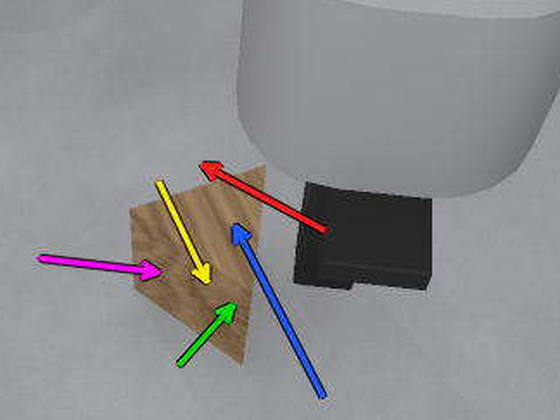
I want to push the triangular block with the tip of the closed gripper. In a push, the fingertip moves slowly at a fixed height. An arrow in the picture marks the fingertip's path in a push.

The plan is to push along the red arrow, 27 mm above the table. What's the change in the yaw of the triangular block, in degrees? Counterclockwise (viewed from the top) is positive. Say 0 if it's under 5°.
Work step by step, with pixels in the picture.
The push goes from [323, 229] to [204, 165].
In the picture, it goes mostly left.
The center of mass is at [213, 262]. Projected to the push's height, it's at [214, 248].
The push's line passes above the center of mass.
Pushing left, above the center of mass, turns it counterclockwise.
Answer: 51
